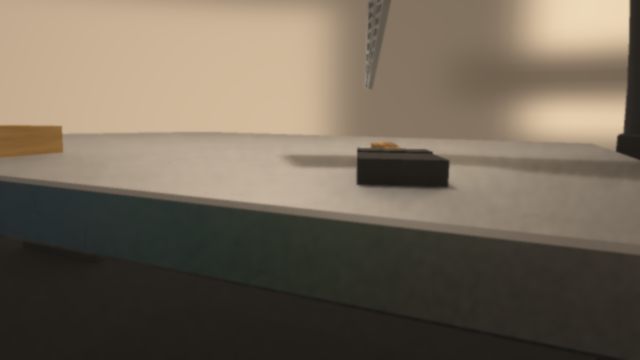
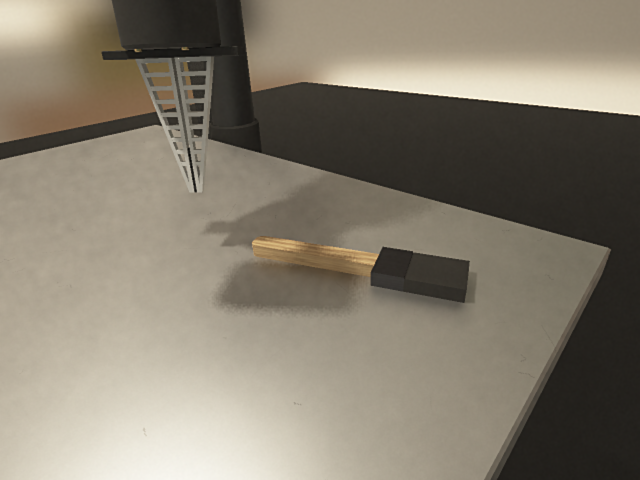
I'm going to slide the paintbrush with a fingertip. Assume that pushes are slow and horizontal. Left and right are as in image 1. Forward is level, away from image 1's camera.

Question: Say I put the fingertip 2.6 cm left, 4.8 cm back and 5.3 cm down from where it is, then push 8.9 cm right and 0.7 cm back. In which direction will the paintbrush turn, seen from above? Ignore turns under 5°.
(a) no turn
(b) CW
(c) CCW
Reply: b
